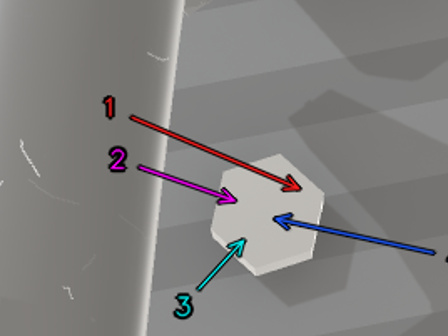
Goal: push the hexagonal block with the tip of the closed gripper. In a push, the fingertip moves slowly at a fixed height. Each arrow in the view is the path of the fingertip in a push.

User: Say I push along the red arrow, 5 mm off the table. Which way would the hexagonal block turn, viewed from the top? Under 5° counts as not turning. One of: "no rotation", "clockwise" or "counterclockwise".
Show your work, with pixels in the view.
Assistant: The push goes from (131, 117) to (298, 188).
In the view, it goes mostly right.
The center of mass is at (267, 215).
The push's line passes above the center of mass.
Pushing right, above the center of mass, turns it clockwise.
Answer: clockwise
